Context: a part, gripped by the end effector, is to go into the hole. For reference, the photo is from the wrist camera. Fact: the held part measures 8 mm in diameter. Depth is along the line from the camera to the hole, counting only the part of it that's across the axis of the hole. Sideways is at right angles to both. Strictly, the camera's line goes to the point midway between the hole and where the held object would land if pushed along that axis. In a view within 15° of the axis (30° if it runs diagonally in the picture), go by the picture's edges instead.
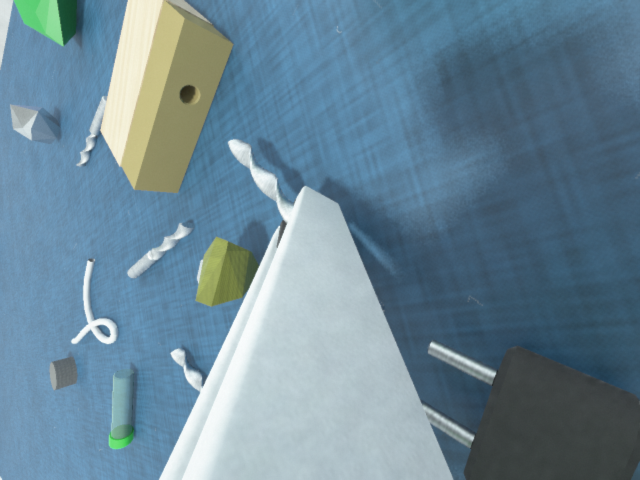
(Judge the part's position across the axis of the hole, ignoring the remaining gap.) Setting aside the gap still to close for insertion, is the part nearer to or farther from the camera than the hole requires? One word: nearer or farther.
nearer

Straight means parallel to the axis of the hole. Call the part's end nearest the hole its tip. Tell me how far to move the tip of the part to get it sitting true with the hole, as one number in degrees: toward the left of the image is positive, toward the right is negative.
2°
